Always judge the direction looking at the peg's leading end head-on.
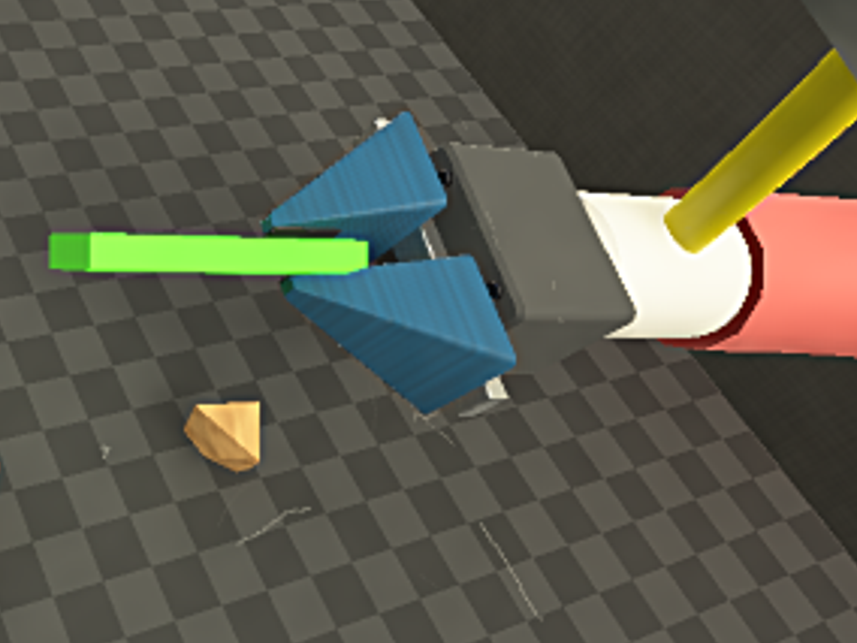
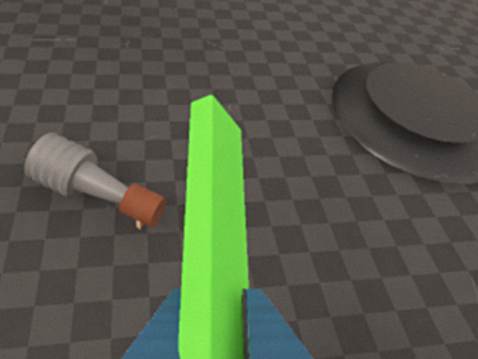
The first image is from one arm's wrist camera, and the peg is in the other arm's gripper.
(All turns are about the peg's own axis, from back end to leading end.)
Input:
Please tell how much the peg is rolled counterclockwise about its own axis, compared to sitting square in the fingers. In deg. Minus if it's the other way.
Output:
-29.3
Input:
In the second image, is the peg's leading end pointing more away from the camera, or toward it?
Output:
Away
